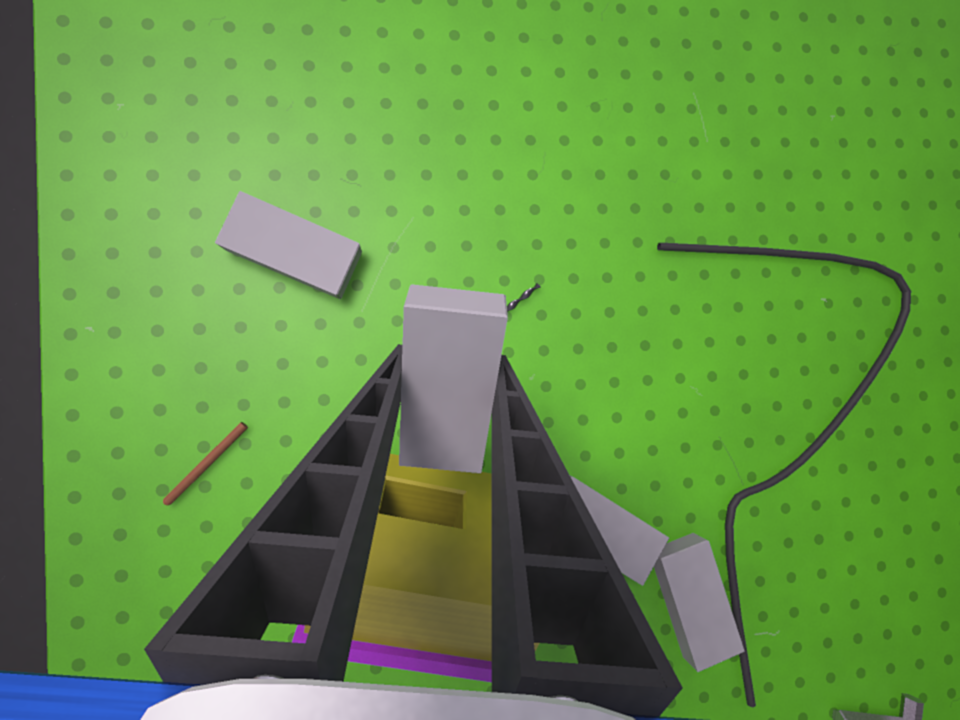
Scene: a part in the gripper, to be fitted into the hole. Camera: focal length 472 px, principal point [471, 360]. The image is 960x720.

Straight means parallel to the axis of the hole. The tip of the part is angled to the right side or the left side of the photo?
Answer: It is angled to the right side.
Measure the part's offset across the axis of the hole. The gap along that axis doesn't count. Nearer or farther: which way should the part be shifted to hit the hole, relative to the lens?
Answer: Farther
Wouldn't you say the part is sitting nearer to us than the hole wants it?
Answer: Yes
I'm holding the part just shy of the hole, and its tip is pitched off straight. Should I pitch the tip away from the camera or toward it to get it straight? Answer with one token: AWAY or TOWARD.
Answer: TOWARD
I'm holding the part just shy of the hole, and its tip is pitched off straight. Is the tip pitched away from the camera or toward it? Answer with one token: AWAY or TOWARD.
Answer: AWAY
